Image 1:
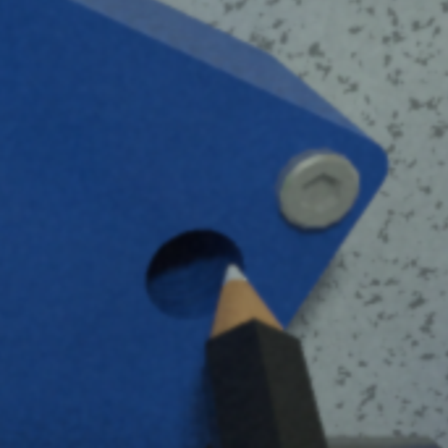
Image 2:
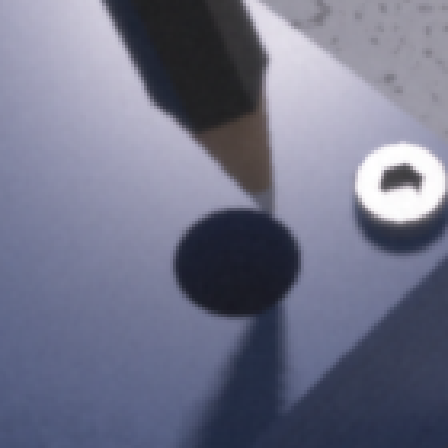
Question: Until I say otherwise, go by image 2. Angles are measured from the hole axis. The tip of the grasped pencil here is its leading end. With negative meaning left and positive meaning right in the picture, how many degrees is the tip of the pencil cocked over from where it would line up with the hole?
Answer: 11.2°

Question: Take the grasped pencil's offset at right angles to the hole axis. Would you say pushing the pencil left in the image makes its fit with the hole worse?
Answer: No

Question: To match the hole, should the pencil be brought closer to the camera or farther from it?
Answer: Closer

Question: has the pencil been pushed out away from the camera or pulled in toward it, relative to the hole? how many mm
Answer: pushed out away from the camera, 1 mm
